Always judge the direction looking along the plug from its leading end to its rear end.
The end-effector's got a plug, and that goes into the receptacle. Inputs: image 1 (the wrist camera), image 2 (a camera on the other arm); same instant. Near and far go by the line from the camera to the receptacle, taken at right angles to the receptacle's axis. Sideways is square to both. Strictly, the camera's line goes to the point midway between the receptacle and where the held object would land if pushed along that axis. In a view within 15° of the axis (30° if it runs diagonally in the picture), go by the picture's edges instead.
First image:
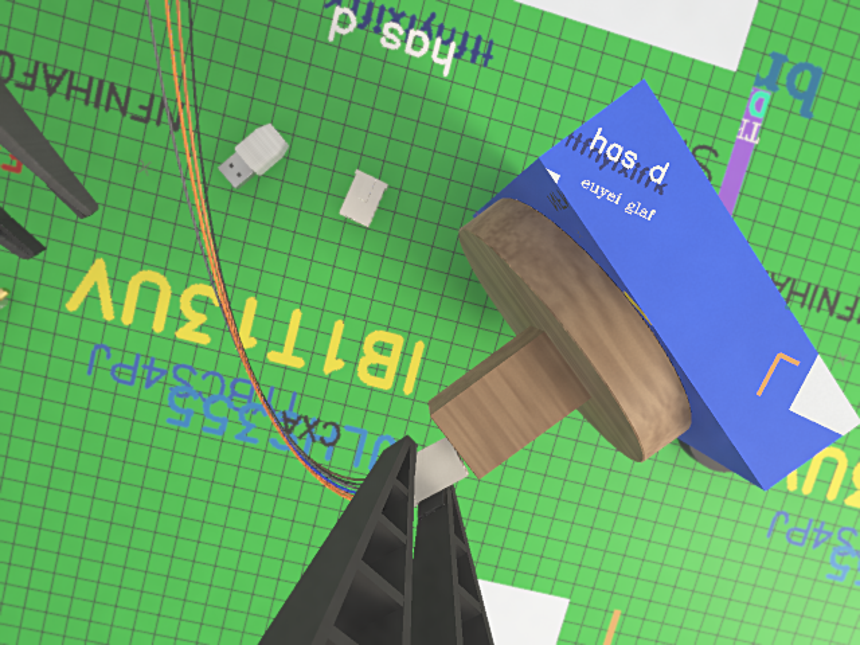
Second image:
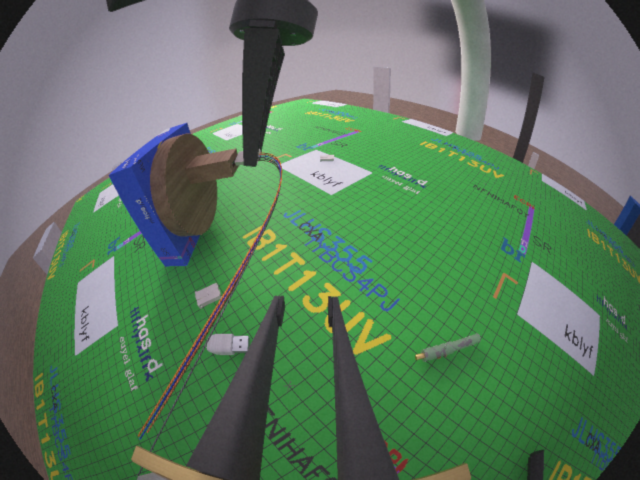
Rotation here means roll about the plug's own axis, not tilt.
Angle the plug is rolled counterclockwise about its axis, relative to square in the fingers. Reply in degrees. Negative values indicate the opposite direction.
-31.2
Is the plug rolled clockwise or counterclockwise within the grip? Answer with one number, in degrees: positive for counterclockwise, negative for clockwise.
-31.2
